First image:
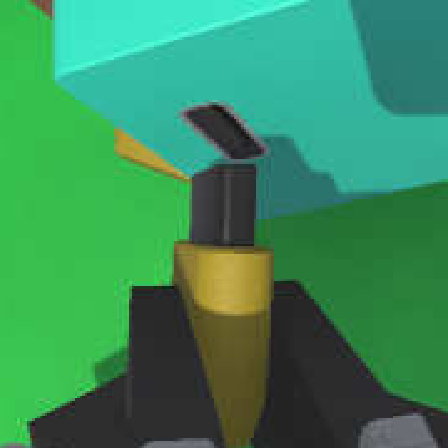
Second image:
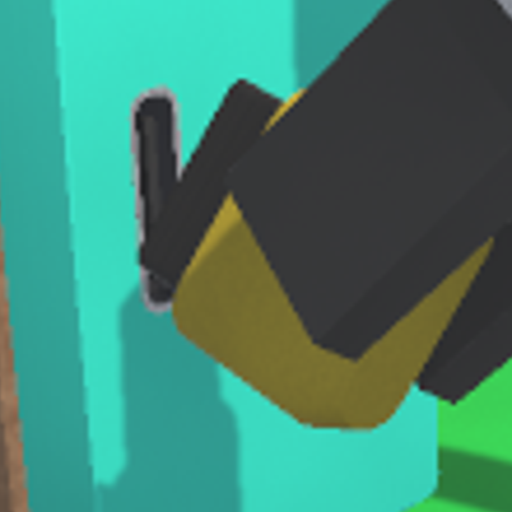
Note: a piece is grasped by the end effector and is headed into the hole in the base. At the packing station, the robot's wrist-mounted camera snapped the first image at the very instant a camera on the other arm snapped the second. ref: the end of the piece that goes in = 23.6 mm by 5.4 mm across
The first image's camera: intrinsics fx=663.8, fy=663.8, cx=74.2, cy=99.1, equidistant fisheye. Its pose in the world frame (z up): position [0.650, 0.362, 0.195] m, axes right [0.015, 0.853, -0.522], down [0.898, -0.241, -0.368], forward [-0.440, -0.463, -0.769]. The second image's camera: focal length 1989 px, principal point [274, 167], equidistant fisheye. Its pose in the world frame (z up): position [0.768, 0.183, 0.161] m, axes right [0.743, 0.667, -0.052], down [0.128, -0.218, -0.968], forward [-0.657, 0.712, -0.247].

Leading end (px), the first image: [221, 170]
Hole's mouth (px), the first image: [228, 134]
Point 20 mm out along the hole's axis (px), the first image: [241, 261]
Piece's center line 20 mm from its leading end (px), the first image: [215, 306]
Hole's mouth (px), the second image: [160, 200]
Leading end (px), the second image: [198, 176]
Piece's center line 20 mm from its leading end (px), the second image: [308, 246]
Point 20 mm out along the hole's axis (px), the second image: [292, 227]
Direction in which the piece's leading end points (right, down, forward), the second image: [-0.59, -0.36, 0.72]
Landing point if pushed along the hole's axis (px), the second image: [154, 168]
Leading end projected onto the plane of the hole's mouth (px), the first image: [216, 127]
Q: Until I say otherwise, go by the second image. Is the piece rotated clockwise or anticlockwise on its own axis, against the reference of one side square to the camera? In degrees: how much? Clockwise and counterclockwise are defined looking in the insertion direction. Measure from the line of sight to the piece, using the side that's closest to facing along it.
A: Anticlockwise, 5°
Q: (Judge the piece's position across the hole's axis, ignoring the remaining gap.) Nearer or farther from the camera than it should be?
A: nearer
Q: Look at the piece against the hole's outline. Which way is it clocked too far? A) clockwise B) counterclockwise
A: A
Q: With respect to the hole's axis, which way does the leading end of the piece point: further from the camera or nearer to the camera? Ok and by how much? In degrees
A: Further, 7°
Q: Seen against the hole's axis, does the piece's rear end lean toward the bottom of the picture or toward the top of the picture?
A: Down
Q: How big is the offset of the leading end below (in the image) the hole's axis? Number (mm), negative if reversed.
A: -3.5
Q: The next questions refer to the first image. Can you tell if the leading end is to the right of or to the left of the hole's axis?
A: Left
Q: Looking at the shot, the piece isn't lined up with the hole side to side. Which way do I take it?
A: Right
